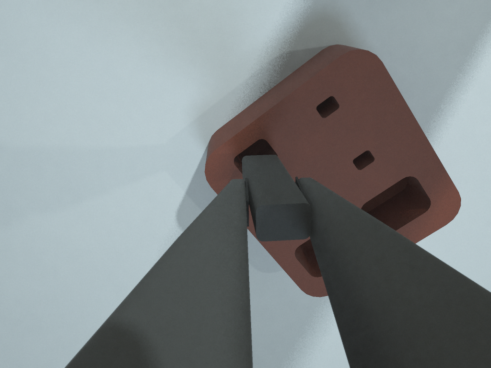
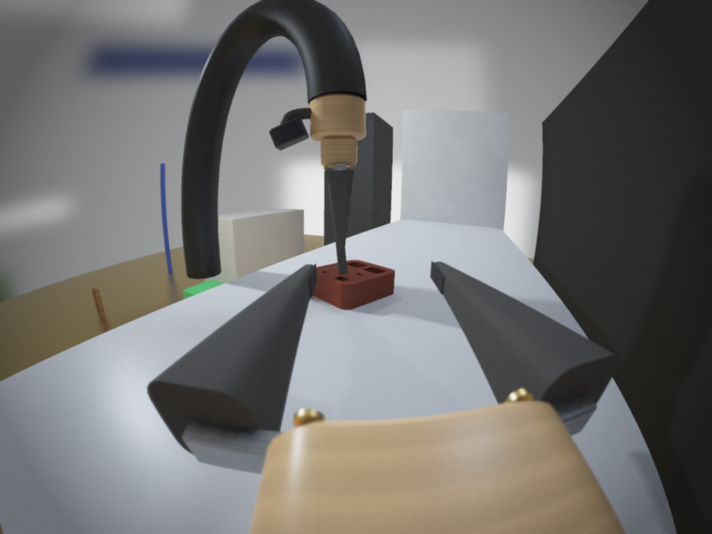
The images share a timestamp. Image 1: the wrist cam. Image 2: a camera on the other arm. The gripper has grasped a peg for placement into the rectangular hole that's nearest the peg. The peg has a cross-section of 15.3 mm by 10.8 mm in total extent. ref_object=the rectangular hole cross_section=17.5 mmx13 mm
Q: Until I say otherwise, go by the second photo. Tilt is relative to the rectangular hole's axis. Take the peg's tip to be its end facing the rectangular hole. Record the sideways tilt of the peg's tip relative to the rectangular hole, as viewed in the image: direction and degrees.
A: Right, 6°

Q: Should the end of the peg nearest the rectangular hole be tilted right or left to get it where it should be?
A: left

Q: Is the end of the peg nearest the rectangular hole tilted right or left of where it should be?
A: right

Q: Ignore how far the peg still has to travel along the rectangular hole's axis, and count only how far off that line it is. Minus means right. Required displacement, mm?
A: 1.1 mm

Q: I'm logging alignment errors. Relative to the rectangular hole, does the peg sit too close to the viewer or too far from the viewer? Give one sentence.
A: It sits too far from the viewer.

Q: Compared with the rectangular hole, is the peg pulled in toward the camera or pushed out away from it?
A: Pushed out

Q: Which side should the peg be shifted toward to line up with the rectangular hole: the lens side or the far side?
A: the lens side
